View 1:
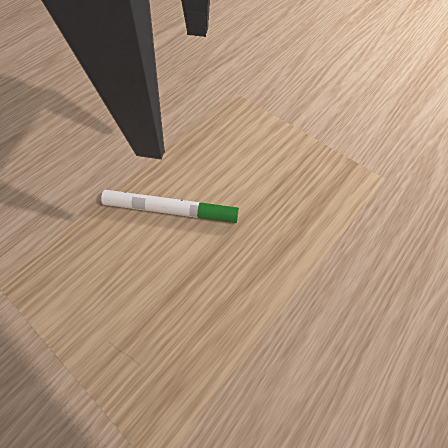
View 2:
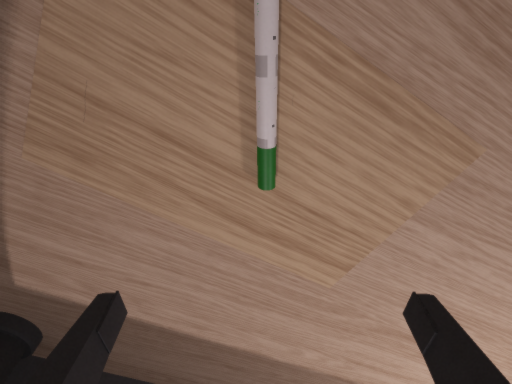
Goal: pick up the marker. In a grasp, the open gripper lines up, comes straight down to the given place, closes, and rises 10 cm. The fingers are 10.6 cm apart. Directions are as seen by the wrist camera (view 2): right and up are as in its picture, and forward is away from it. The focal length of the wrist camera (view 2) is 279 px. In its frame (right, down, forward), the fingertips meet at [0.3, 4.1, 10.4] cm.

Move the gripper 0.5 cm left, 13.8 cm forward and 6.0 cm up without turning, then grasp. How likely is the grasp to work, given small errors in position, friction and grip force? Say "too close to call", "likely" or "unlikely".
too close to call

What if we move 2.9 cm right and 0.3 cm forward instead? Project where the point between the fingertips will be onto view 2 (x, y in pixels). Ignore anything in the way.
[340, 299]

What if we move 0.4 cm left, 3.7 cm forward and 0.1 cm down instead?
[255, 275]
